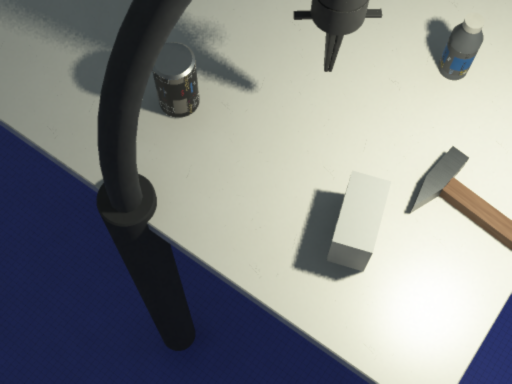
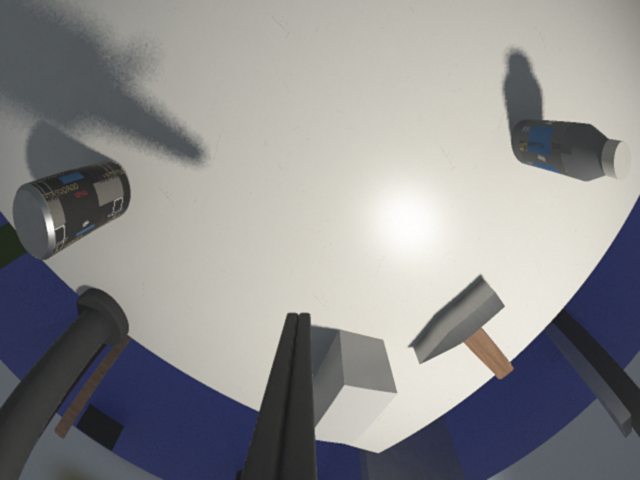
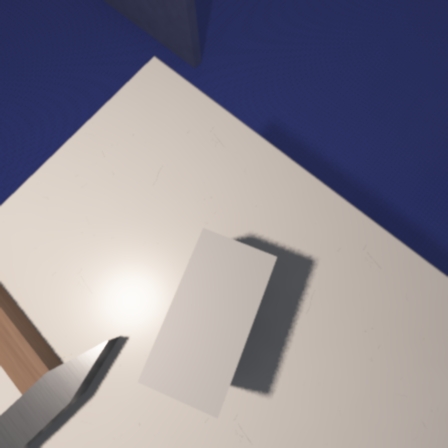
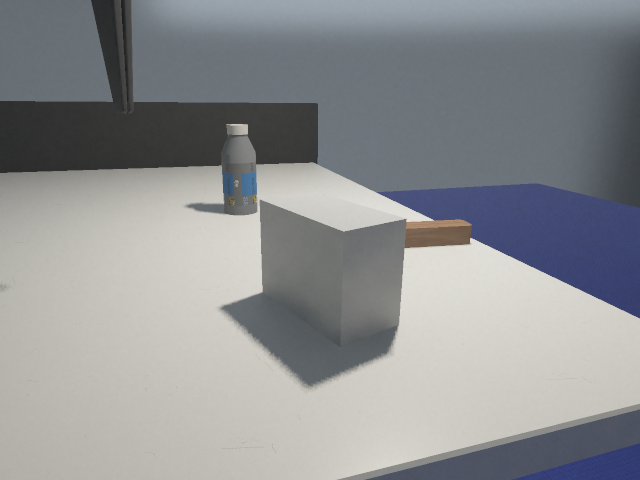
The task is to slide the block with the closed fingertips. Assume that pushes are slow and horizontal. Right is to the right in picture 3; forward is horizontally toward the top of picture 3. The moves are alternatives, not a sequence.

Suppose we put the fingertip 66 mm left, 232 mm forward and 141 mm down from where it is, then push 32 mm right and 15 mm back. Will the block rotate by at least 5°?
Yes.

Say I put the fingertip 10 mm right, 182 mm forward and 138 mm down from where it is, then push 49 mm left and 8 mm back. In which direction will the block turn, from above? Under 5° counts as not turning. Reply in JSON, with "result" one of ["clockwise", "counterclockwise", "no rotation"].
{"result": "clockwise"}

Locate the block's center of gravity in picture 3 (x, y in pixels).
(212, 313)
